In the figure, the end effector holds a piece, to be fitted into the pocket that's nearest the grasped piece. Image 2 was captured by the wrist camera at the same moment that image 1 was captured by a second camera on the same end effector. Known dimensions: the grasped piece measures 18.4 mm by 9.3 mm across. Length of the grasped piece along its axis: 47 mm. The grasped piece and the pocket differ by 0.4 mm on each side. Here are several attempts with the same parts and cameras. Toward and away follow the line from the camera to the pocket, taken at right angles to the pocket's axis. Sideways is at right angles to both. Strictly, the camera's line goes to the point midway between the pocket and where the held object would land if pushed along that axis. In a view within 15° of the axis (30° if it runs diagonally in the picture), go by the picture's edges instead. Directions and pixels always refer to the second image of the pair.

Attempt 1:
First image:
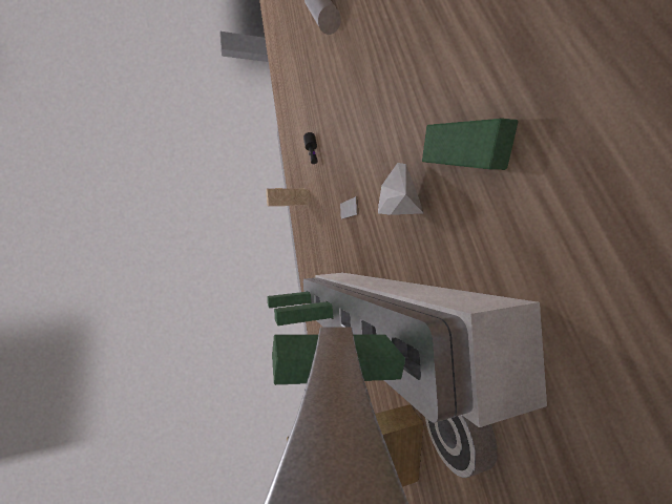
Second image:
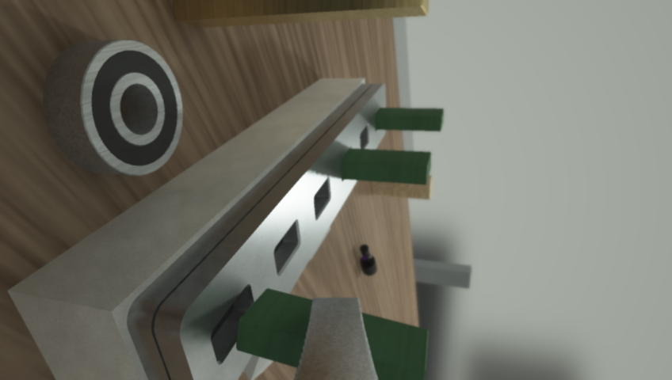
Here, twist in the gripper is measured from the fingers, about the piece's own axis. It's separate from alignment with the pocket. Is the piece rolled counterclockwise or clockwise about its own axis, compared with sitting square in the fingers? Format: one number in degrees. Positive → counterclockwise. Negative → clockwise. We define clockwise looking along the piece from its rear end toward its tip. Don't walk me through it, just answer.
0
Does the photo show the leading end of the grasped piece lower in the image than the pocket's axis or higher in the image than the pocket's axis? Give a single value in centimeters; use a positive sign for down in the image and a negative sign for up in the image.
-0.22
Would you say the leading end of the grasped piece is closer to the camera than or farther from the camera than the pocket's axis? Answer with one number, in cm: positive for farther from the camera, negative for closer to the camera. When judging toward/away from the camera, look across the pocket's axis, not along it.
0.21
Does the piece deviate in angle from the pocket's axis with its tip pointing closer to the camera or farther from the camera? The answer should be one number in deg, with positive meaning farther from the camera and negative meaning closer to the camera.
-8
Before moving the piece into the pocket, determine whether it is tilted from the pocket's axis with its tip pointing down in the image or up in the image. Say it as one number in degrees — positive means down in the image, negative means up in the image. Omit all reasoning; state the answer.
-4
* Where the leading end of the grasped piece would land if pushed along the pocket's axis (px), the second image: (240,314)

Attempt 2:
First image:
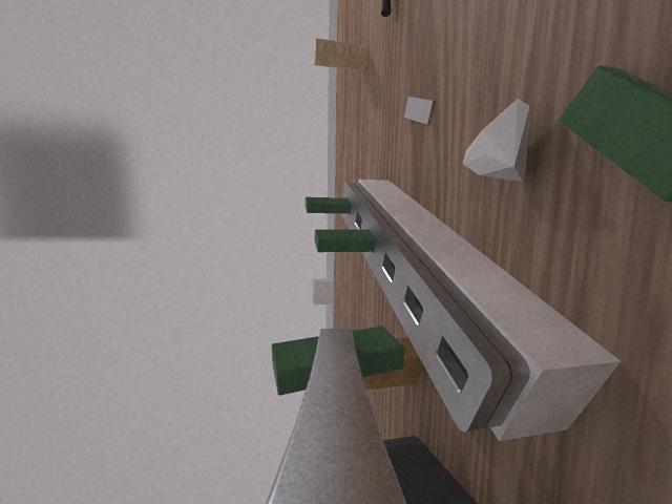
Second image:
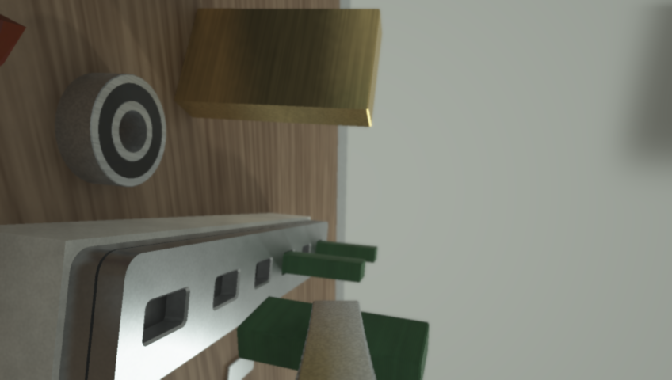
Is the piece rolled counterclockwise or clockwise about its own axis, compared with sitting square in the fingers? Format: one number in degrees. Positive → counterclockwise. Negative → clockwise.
0
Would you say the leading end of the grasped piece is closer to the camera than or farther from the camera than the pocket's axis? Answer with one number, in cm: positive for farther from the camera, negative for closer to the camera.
0.90
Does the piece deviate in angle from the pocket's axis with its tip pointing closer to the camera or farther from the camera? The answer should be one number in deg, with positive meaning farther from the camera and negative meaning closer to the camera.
6
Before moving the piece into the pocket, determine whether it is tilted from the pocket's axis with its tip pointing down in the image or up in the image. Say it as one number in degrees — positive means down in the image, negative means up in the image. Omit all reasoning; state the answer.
-2
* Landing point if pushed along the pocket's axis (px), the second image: (184,314)

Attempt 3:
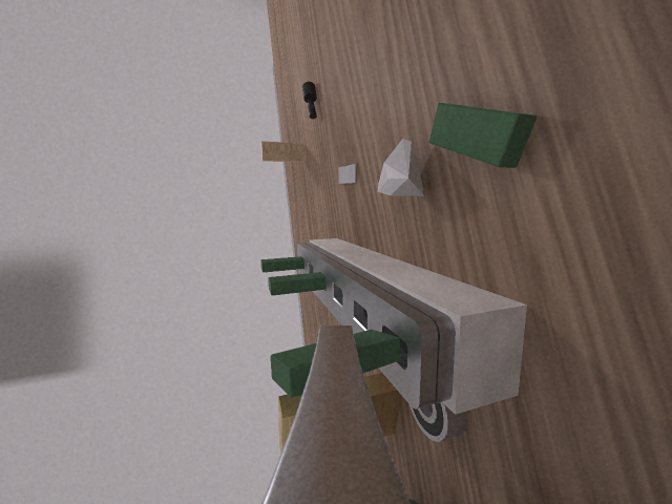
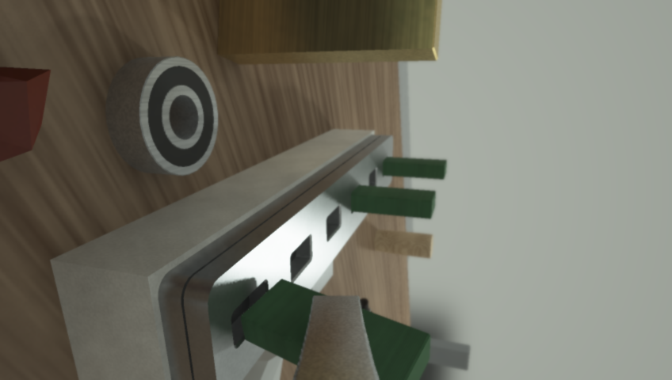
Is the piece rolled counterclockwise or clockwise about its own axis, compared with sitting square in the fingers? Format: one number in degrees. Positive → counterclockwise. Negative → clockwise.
14
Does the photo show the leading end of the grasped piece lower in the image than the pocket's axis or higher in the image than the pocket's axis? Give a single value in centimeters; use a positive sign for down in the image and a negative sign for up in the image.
-0.16
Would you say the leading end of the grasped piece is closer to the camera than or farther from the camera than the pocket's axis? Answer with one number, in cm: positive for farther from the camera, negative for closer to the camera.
0.22
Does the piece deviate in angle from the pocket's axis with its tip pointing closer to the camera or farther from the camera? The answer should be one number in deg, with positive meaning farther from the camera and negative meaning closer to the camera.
9
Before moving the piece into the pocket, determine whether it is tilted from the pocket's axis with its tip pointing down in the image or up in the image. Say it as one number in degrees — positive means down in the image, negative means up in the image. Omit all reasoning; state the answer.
-10
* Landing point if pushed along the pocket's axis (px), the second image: (257,306)

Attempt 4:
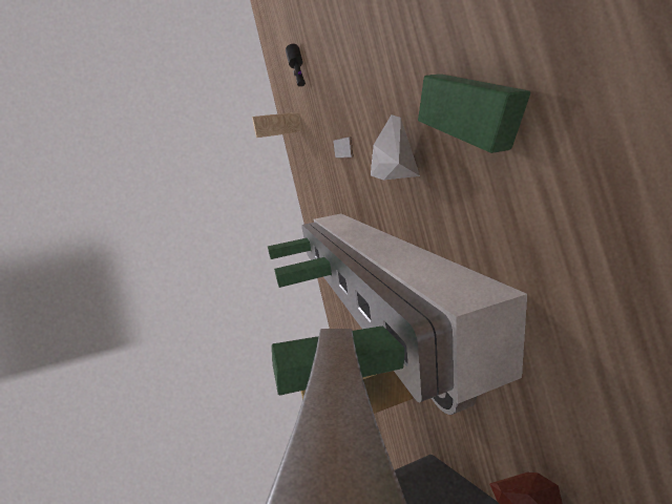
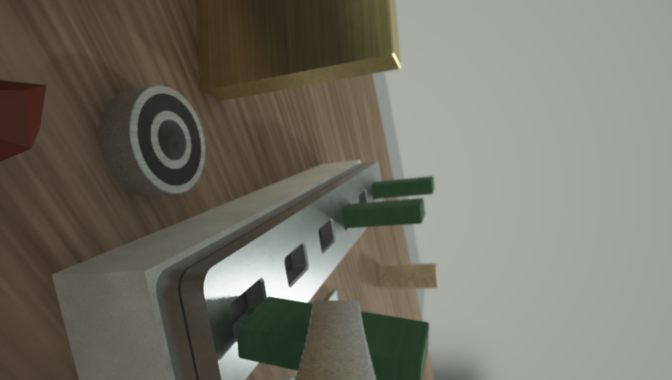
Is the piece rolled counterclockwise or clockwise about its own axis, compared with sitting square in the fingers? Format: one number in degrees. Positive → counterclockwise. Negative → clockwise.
0
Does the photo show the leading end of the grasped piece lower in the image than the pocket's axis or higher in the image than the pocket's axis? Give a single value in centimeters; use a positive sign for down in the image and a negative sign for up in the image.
0.46
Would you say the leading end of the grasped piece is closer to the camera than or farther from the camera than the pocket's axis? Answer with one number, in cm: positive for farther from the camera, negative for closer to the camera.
-0.32
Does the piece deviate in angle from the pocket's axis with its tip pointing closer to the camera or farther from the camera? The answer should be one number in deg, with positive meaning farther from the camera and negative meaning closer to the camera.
-3
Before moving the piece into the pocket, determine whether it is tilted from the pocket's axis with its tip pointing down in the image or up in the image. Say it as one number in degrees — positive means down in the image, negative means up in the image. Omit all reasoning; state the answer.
-9
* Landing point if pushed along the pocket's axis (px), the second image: (243,324)
